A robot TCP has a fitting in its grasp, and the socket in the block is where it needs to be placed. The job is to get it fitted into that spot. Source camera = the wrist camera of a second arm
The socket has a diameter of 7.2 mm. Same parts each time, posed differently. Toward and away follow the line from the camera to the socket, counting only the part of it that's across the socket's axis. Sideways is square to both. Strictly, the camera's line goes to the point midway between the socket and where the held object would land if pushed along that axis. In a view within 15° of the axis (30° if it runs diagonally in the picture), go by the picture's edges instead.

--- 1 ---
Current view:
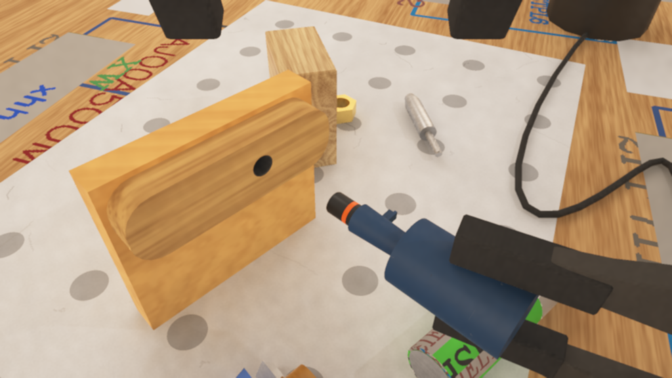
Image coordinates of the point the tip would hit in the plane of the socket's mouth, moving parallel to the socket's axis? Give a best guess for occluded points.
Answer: (269, 155)

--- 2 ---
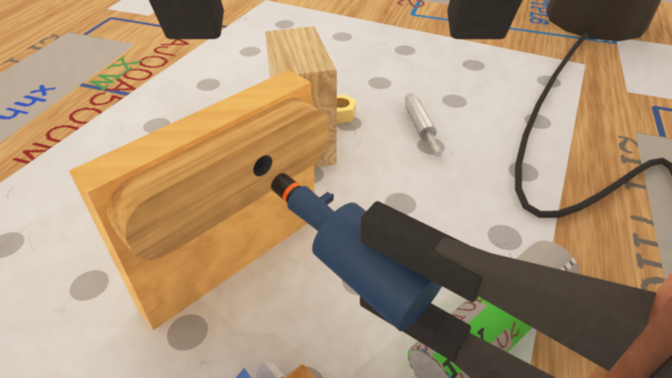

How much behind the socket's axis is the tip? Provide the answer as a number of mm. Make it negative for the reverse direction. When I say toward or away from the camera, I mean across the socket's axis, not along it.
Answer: 1.6

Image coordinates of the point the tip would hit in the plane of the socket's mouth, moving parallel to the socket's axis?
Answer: (263, 170)

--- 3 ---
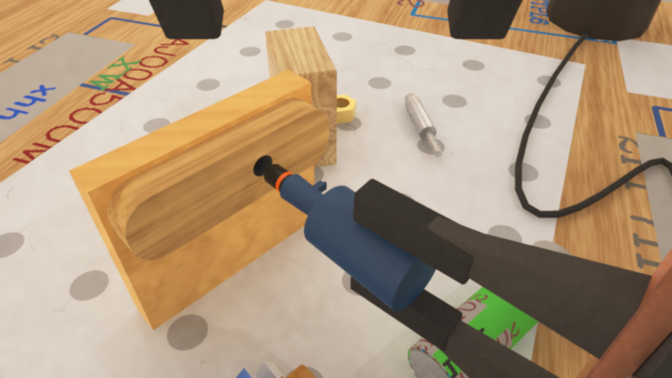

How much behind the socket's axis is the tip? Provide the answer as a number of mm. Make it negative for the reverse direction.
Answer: 0.0

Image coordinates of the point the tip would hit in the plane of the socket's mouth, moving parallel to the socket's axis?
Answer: (262, 165)

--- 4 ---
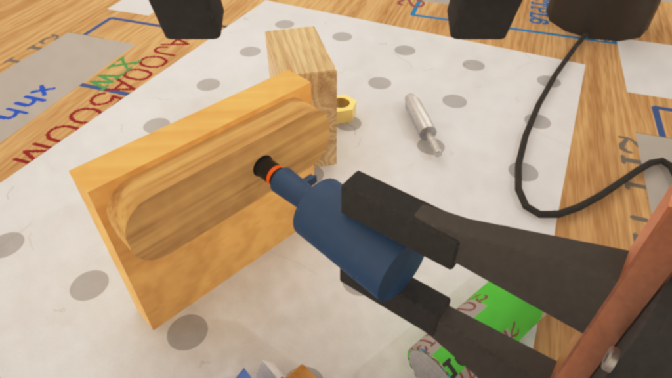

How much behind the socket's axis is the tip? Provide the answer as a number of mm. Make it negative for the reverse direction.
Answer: 0.0

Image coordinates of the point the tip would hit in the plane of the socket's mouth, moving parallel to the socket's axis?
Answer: (262, 165)

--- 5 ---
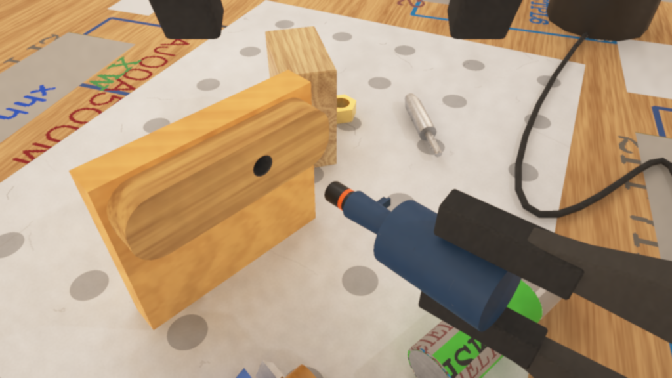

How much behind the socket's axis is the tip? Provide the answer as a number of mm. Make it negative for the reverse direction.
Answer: 5.2

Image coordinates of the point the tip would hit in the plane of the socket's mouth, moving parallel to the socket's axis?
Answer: (282, 155)

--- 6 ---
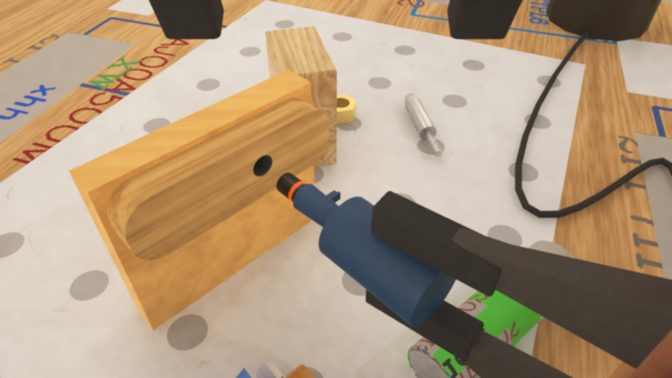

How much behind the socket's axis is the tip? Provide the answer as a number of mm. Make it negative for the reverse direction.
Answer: 0.0

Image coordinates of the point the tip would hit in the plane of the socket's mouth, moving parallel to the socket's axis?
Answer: (263, 165)

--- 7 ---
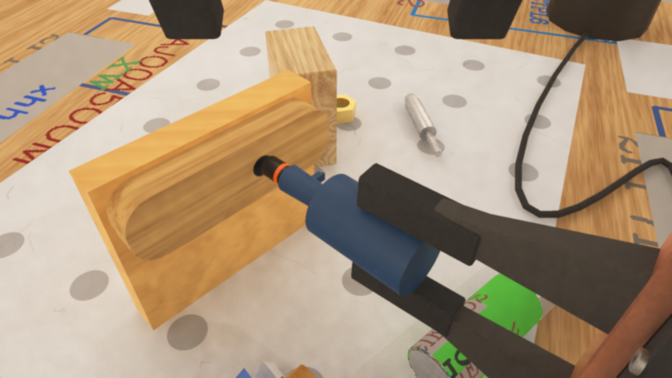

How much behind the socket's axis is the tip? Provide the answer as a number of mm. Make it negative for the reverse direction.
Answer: -2.4

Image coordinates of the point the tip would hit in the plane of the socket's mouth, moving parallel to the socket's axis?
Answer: (261, 159)

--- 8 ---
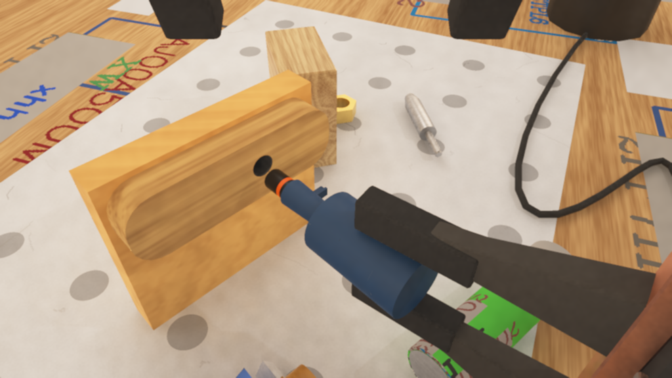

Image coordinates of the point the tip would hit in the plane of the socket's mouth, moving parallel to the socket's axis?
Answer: (261, 169)
